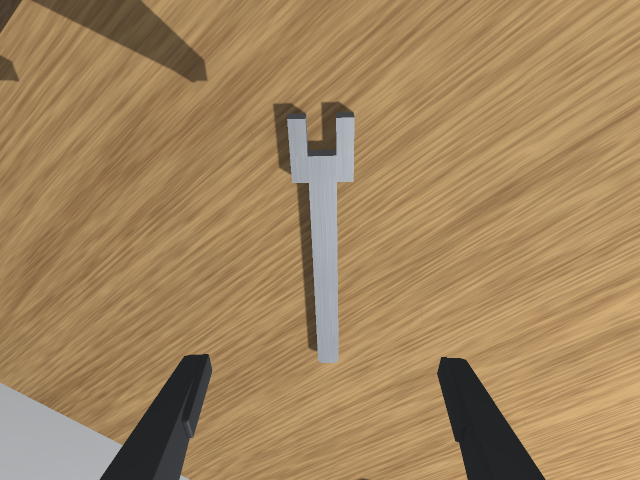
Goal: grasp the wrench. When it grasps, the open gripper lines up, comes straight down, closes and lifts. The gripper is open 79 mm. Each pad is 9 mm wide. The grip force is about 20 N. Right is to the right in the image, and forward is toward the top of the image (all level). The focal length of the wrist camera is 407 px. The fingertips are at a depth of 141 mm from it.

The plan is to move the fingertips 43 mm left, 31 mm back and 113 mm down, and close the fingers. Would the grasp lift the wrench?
No
